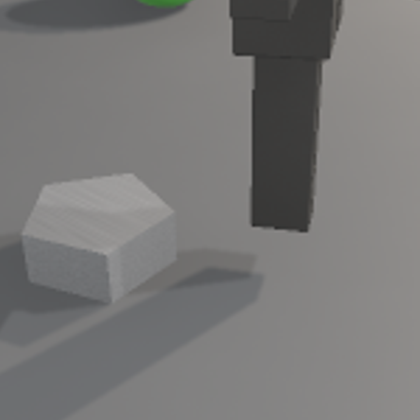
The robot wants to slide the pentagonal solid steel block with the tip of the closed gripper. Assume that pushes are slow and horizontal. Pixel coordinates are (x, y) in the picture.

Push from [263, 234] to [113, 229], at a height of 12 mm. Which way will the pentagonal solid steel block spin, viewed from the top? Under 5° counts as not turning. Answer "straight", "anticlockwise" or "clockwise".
straight

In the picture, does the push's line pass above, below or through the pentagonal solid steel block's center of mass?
Through it

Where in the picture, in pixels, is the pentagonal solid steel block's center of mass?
[98, 233]

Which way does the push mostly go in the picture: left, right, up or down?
left
